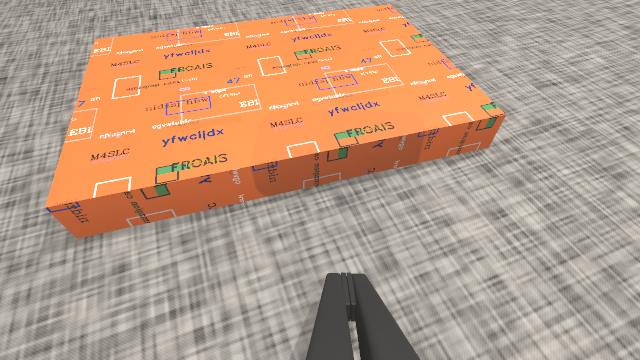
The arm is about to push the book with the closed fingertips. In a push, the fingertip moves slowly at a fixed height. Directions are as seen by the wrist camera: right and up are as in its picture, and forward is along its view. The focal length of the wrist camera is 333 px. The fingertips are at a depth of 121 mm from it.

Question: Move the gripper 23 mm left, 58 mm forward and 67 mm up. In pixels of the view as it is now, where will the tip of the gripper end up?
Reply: [295, 123]

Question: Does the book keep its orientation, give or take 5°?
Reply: Yes
